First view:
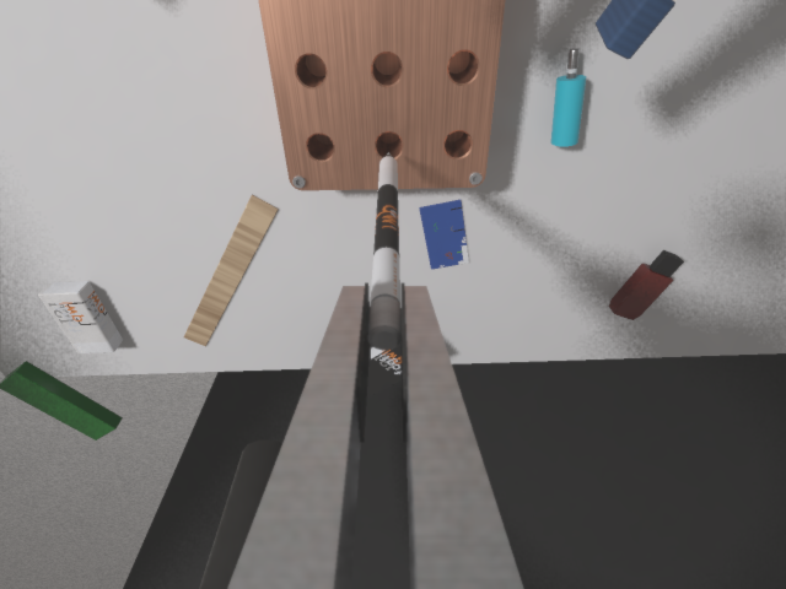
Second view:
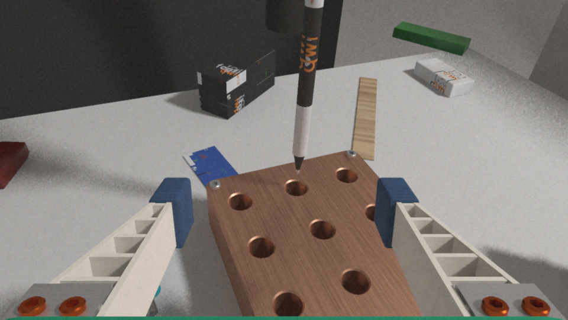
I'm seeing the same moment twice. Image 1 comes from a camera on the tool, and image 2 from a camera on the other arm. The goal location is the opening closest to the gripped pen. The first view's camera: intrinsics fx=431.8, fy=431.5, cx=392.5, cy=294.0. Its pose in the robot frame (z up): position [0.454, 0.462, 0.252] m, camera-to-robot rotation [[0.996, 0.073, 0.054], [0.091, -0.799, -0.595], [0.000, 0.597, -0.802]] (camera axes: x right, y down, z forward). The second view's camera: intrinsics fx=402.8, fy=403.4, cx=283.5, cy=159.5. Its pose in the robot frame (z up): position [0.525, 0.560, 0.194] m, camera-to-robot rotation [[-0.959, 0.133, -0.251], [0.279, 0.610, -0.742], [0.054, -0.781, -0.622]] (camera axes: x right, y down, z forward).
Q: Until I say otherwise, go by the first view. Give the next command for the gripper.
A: It's lined up and straight, so push it straight in.
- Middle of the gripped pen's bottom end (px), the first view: [388, 153]
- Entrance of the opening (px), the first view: [388, 146]
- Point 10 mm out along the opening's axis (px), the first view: [388, 153]
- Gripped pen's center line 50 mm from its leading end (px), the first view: [387, 195]
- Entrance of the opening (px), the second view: [296, 187]
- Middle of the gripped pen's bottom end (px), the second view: [297, 174]
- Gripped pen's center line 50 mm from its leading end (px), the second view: [304, 99]
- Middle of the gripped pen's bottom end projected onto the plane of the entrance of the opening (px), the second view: [296, 187]
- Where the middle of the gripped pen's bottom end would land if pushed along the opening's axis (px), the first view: [388, 146]
